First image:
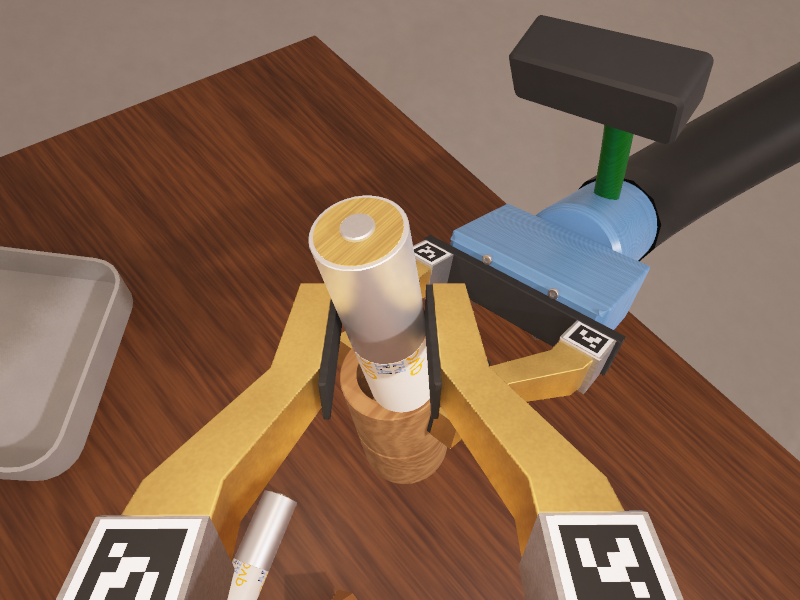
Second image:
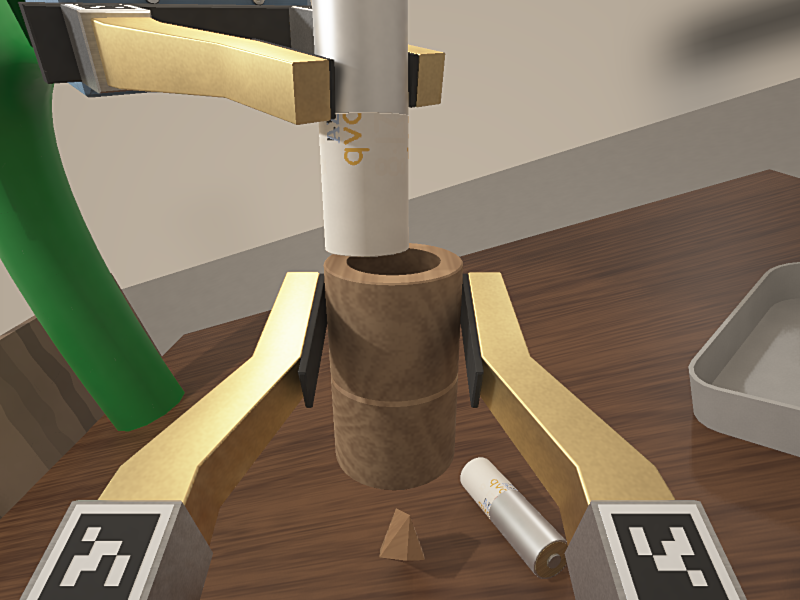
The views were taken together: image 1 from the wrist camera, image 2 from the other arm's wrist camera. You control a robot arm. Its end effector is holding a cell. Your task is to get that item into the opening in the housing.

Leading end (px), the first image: (403, 381)
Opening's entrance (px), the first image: (391, 371)
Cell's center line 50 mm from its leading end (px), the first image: (375, 288)
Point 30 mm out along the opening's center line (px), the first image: (381, 316)
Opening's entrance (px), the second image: (393, 260)
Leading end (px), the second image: (367, 249)
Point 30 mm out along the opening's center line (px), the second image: (392, 134)
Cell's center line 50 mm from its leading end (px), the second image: (360, 27)
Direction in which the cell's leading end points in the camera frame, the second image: [0.01, 0.96, 0.30]
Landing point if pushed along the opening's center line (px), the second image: (367, 258)
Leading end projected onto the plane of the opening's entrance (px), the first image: (403, 385)

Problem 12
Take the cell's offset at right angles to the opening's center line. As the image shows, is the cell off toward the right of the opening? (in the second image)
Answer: No

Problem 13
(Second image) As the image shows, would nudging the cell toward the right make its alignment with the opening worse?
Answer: No

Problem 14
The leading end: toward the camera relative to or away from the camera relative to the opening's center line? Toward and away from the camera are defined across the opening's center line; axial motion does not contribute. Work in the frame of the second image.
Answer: Away

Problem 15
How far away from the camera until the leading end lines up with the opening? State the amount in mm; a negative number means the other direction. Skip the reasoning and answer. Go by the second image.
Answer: -2

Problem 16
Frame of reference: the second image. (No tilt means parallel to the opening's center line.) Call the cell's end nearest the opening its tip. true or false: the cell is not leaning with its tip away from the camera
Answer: true

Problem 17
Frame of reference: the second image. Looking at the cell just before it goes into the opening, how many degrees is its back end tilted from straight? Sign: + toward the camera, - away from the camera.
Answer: -4.7°

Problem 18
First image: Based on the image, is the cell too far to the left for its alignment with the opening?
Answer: No

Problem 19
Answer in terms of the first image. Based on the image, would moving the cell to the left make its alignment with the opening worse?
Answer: No
